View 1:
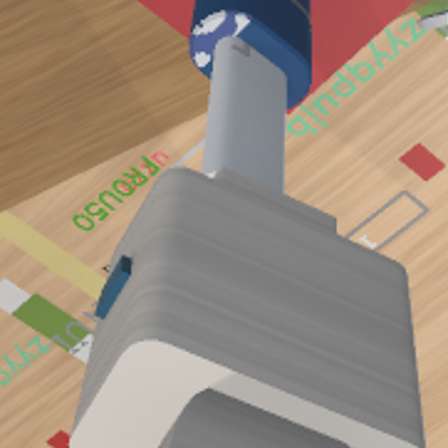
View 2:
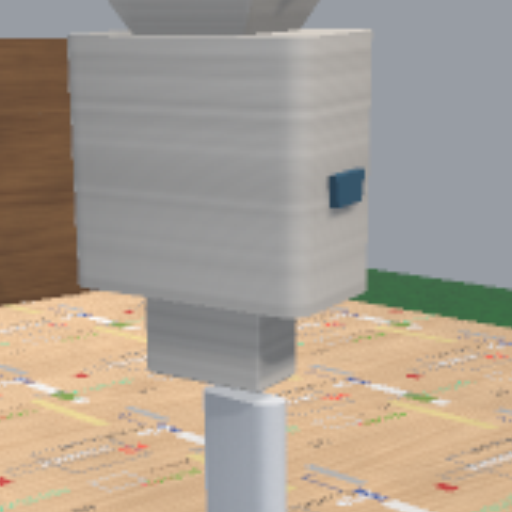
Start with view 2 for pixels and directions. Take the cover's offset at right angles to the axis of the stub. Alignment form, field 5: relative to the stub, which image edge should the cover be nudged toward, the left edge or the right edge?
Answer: Right edge
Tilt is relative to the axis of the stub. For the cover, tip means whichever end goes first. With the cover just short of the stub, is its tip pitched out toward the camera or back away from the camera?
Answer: Back away from the camera
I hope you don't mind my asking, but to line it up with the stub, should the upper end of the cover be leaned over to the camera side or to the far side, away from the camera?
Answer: Far side
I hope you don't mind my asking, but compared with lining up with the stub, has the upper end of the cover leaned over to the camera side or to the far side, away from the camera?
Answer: Camera side
